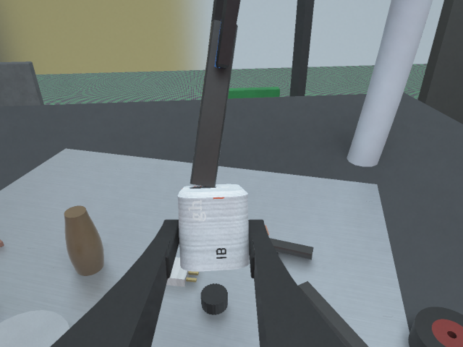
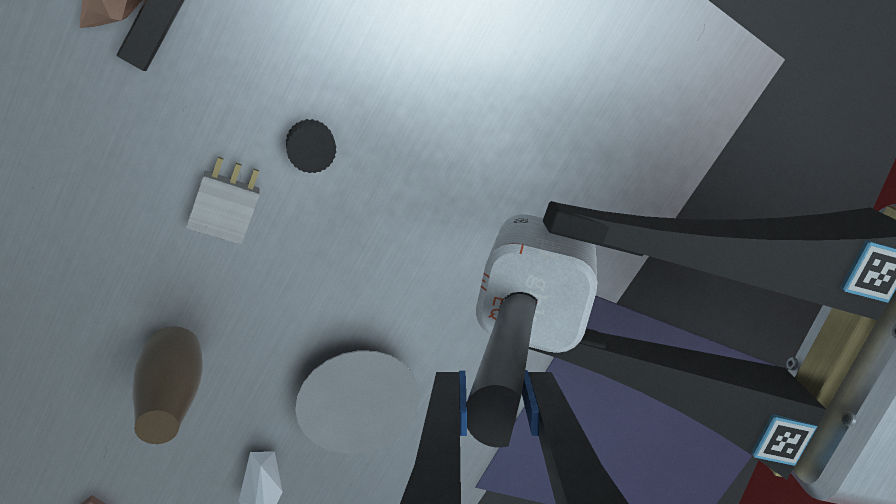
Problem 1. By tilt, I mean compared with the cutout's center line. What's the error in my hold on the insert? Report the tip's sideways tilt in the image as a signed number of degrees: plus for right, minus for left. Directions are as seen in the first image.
-10°

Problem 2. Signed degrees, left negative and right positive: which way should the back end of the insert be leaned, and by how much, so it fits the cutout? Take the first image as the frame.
-10°
